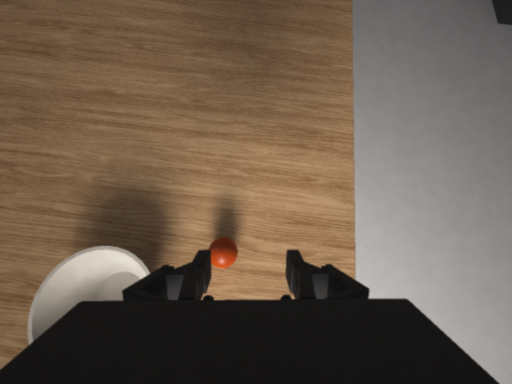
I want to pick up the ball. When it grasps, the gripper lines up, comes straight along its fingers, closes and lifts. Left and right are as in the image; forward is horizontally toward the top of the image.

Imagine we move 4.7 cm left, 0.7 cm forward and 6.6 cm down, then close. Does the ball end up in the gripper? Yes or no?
No

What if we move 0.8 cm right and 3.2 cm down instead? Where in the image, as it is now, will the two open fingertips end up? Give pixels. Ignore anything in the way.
(227, 259) and (287, 259)

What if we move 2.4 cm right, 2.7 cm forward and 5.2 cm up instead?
(242, 218) and (349, 218)

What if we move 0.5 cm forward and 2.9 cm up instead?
(202, 260) and (294, 260)

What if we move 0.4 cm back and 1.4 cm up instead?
(206, 272) and (289, 272)

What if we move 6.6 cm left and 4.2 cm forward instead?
(127, 206) and (198, 206)

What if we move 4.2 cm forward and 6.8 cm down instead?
(225, 216) and (273, 216)

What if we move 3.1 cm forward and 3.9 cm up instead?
(201, 213) and (295, 213)
